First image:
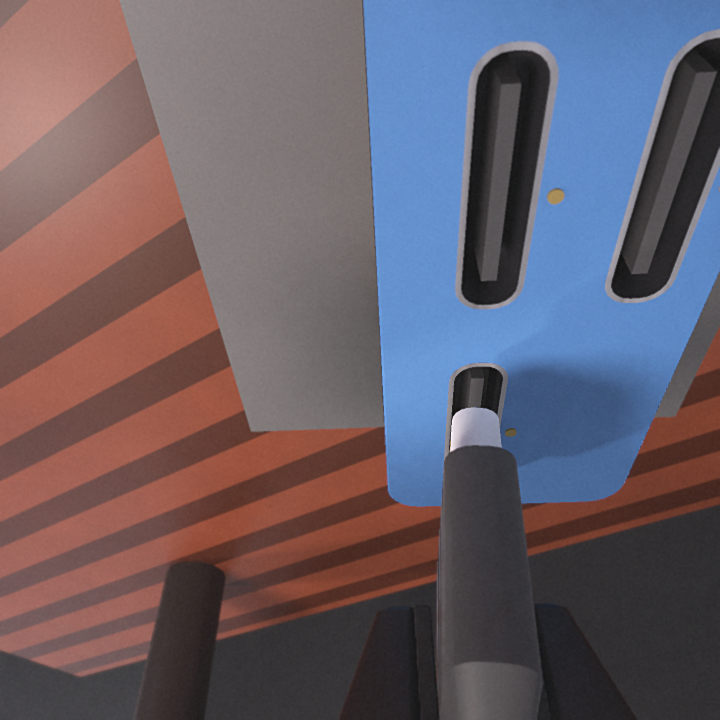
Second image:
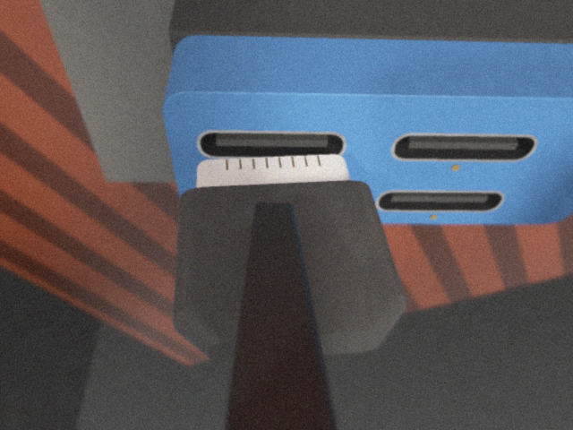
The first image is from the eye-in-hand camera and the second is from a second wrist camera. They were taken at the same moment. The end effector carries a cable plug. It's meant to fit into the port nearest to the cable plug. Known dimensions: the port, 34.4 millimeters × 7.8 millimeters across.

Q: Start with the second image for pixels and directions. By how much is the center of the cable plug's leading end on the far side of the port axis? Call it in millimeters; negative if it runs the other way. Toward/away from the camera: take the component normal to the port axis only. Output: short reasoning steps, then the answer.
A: The second image: leading end at [272, 168], port at [272, 145]
The first image: leading end at [469, 477], port at [472, 432]
Let g be the gap along the axis, d the offset away from the second image's camera, and s the offset to the right in the second image
s ≈ 0.0 mm
In the second image it looks 5.1 mm out along the axis: 0.69 g + 0.72 d = 5.1
In the first image it looks -1.6 mm across the axis (right is positive): 0.99 d + 0.14 s = -1.6
Solving: g = 9.1 mm, d = -1.6 mm
Answer: -1.6

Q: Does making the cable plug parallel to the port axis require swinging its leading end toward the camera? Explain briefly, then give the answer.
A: If it were straight, the cable plug would be seen about 46° from end-on
It's seen about 42° from end-on
Its back end leans 46 - 42 = 4° toward the camera, so its leading end points away from the camera
Answer: Yes

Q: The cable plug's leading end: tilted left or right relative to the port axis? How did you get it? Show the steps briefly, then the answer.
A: Leading end at [272, 168]
10 mm back along its center line: [276, 199]
If it were straight, that would be at [272, 202]
The difference has a component of 4.0 px right
At about 4.69 px/mm, that's 4.0 / 4.69 = 0.9 mm
Its back end leans asin(0.9 / 10) = 5° that way, so its leading end points left
Answer: Left

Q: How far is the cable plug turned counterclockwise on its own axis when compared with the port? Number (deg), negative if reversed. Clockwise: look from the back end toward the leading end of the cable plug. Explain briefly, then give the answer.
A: Across its leading end, its midline runs from [197, 171] to [344, 165]
Matched to the port, that would run from [197, 171] to [344, 164]
So it's rolled about 0°
Answer: 0
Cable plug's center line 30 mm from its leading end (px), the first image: [477, 661]
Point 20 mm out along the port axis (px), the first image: [488, 536]
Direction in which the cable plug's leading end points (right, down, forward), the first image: [0.10, -0.66, 0.75]
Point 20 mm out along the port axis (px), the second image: [272, 210]
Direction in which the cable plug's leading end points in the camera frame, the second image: [-0.11, -0.72, 0.68]
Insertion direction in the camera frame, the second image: [-0.02, -0.79, 0.62]
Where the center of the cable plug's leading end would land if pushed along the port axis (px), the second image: [271, 140]
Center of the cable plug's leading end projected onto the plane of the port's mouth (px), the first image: [463, 433]

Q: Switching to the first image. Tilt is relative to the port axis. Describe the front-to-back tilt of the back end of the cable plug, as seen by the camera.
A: Leaning toward the camera

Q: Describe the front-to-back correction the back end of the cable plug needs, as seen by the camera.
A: Leaning away from the camera

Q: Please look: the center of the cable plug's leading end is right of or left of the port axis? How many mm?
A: Left, 1.6 mm

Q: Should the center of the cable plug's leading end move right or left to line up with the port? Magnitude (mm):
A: Right, 1.6 mm
